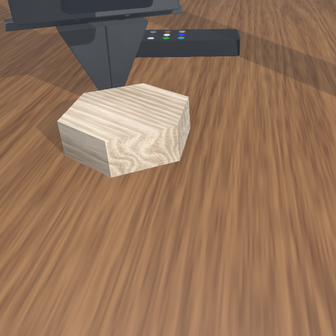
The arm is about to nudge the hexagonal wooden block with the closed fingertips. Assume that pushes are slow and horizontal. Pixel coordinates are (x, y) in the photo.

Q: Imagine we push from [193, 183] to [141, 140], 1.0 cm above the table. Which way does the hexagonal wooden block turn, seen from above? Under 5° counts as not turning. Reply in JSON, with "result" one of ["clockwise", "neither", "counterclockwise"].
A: {"result": "neither"}

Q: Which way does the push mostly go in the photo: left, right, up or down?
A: left
